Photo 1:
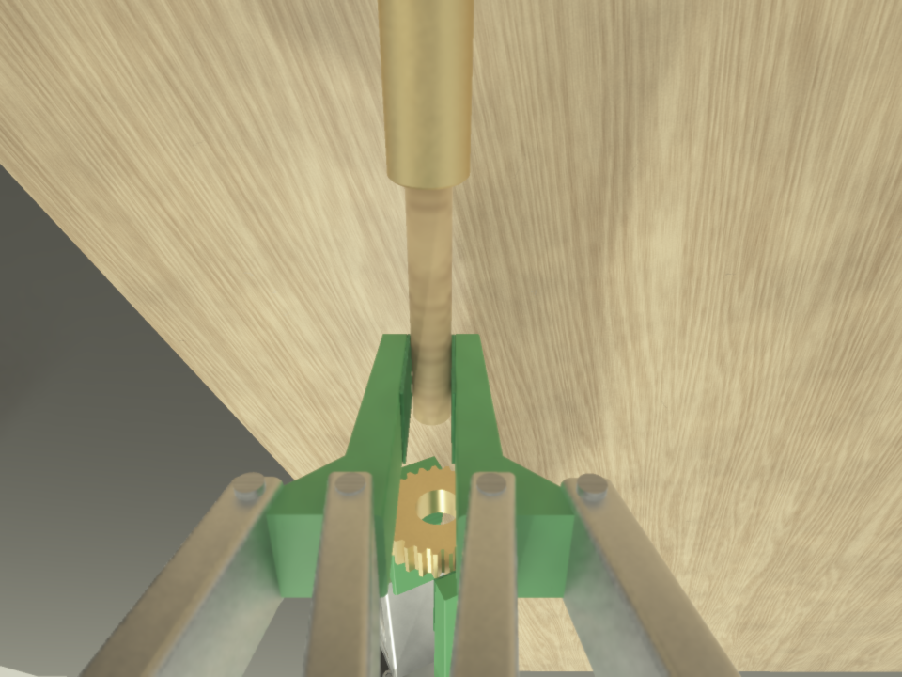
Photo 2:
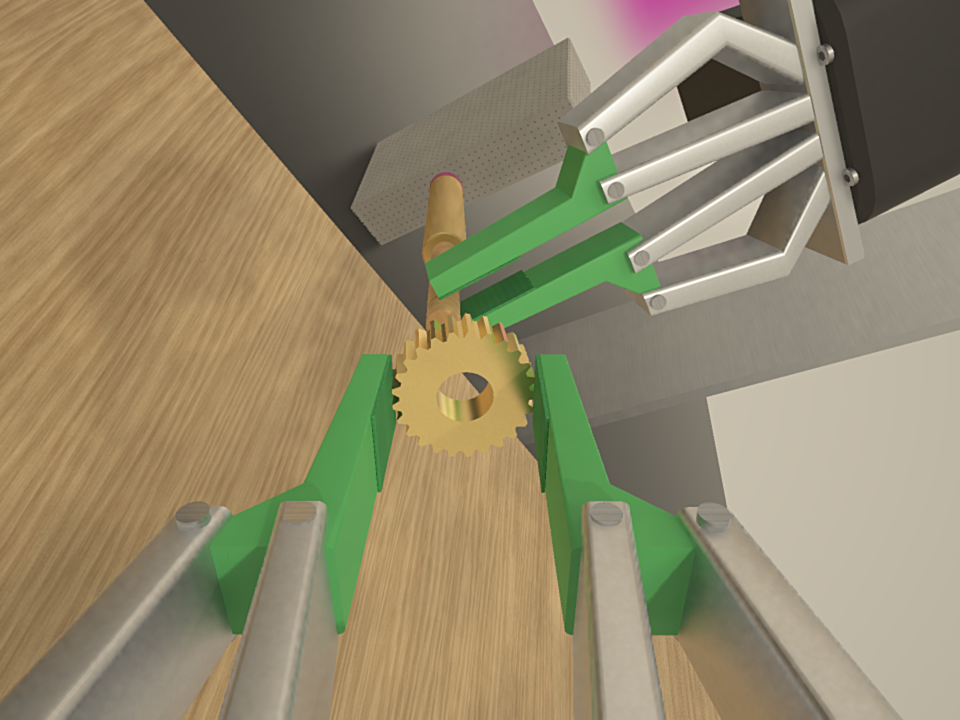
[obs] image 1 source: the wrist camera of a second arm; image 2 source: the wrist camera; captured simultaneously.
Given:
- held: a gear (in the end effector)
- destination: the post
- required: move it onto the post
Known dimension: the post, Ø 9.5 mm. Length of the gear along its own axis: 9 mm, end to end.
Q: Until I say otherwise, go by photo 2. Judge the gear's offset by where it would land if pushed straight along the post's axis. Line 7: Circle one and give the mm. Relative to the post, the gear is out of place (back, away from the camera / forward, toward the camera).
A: Forward, toward the camera, 0.8 mm

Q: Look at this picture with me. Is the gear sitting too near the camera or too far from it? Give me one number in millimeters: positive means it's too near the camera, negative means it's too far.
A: +0.8 mm

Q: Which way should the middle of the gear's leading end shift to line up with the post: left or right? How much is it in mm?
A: 4.7 mm left

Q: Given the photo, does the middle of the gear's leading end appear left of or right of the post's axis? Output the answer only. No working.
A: right

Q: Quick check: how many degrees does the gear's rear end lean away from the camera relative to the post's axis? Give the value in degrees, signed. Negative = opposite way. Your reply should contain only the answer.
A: 0

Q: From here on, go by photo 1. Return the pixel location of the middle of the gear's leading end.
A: [438, 506]

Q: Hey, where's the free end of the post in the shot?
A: [432, 412]

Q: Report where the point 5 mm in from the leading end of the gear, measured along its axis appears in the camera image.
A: [438, 519]

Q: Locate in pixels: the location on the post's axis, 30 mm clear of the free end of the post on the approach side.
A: [433, 493]

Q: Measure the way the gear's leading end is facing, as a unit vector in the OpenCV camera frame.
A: [-0.02, -0.85, -0.53]

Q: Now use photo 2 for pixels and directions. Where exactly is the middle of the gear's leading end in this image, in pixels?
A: [462, 377]

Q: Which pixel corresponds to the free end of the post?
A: [443, 325]

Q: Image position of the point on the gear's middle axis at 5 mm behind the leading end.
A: [463, 387]

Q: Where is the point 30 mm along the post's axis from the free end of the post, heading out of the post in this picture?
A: [442, 379]

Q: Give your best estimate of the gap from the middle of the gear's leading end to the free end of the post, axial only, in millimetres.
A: 30.3

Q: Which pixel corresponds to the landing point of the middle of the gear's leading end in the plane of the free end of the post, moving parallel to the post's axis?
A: [460, 323]

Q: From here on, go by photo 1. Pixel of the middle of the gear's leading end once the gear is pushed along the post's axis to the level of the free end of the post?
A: [437, 424]

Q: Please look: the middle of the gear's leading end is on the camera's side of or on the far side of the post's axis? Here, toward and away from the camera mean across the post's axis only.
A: camera's side

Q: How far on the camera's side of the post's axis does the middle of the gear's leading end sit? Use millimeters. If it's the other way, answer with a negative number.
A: 4.6

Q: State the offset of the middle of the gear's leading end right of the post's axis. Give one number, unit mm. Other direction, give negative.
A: 1.3

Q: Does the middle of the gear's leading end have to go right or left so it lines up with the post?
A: left
